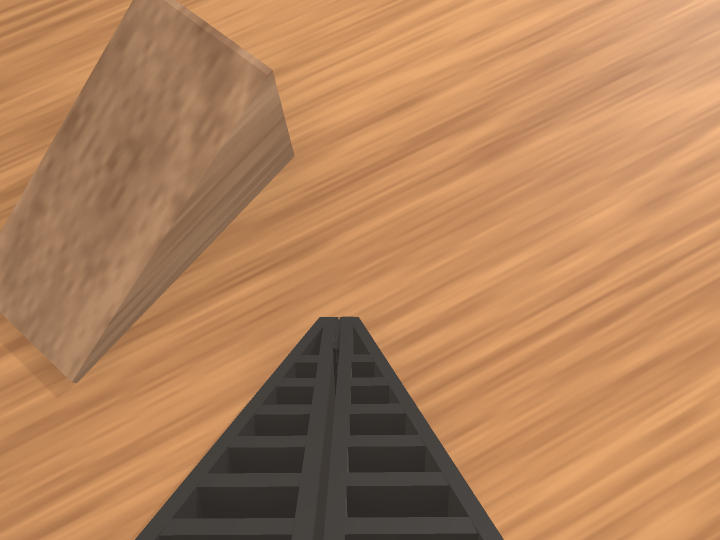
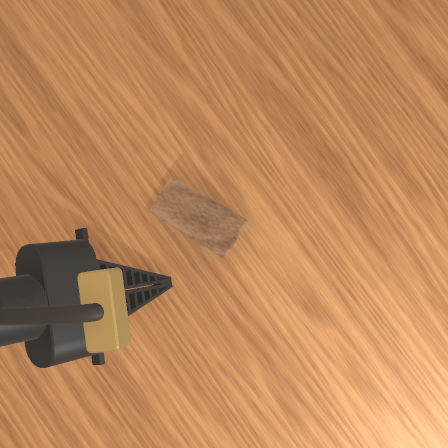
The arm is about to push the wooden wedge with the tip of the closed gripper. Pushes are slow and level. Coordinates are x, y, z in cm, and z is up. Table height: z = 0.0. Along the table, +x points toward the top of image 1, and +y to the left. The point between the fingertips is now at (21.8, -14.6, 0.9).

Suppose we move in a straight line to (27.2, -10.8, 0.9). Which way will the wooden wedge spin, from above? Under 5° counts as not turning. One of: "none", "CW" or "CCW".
CCW
